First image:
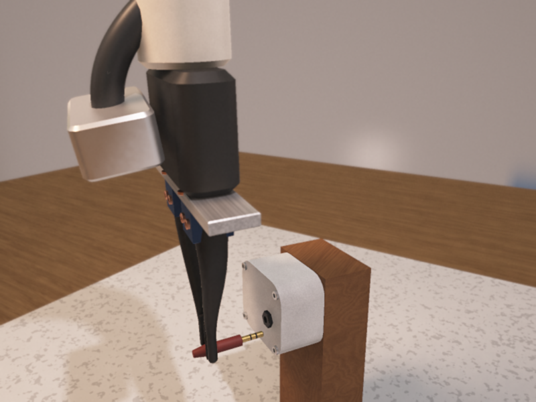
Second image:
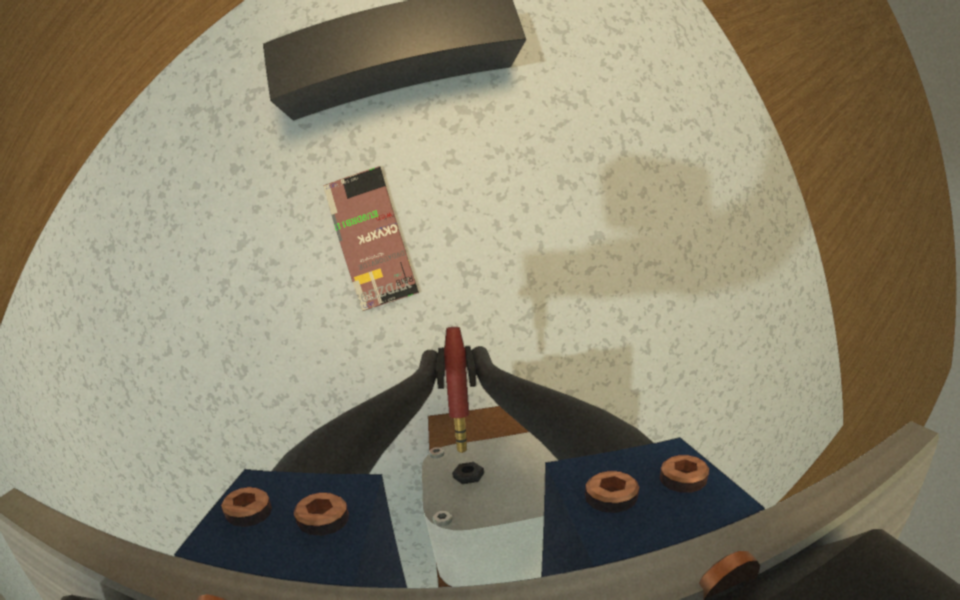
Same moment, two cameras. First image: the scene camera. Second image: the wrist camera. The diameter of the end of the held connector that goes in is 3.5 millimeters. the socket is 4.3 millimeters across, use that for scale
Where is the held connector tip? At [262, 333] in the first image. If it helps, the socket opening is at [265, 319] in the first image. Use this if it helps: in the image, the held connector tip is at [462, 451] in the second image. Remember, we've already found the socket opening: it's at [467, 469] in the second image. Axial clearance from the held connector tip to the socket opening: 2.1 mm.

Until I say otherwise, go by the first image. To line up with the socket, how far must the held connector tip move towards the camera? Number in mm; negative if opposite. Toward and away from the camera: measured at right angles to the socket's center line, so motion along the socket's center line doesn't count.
+4
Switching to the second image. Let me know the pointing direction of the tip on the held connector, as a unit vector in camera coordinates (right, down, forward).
[0.05, 0.99, 0.13]
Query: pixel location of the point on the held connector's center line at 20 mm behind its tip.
[457, 397]
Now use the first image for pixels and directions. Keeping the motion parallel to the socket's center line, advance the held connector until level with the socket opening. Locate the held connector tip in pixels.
[266, 332]
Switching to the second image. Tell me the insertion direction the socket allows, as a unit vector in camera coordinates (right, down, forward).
[0.09, 0.98, 0.18]
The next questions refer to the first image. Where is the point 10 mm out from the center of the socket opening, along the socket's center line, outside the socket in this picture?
[250, 323]
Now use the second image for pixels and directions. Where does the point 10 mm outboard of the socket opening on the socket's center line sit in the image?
[464, 443]
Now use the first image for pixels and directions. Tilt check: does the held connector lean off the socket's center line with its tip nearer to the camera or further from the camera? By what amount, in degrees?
4° nearer
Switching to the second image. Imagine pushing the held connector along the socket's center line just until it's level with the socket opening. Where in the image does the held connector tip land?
[462, 456]
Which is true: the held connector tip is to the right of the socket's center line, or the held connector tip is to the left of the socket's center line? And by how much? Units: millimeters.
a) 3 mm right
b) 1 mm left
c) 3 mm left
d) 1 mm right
b
